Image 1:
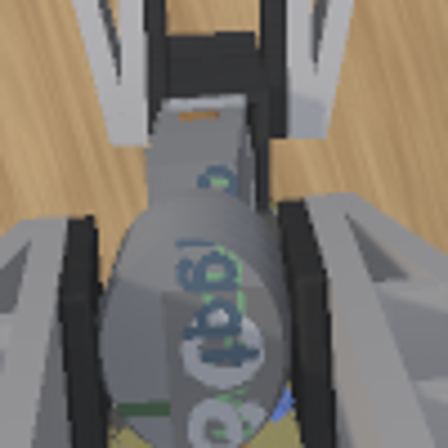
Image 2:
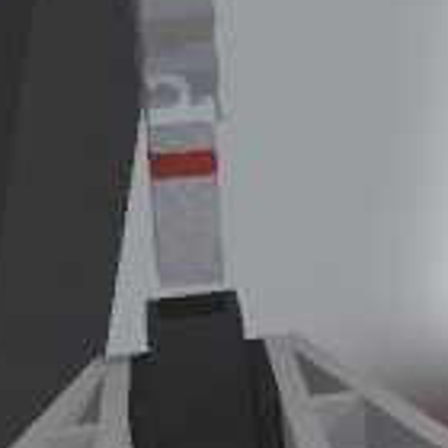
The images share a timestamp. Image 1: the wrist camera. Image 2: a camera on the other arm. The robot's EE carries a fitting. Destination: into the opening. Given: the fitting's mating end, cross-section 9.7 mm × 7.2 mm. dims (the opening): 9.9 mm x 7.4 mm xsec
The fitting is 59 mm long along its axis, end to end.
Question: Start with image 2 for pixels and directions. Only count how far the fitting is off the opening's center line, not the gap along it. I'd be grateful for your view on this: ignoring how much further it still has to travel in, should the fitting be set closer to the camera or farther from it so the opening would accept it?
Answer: closer
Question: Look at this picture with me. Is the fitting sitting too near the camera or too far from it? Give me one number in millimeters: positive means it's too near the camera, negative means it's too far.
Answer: -2 mm
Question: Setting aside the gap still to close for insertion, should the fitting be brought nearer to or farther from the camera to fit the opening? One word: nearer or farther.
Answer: nearer
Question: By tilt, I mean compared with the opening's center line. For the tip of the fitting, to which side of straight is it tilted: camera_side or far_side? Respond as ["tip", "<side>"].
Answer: ["tip", "far_side"]
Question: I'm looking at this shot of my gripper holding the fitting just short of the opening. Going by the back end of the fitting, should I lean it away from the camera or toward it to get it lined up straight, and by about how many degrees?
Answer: Away from the camera, 2°
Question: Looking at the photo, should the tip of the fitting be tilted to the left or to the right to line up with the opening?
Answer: To the right.
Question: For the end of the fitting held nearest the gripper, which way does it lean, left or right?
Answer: right
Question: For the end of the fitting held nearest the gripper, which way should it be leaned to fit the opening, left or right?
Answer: left
